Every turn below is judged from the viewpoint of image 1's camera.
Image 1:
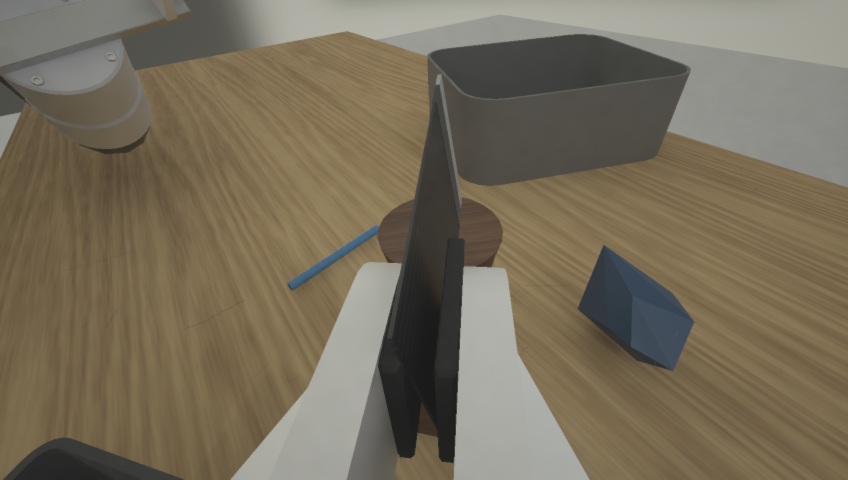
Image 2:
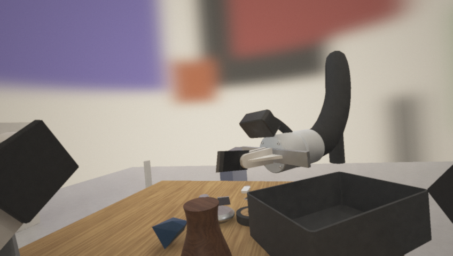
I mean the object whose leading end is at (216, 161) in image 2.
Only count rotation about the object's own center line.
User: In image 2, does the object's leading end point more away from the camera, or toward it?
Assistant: toward
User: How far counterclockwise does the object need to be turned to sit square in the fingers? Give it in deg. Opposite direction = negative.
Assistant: -8
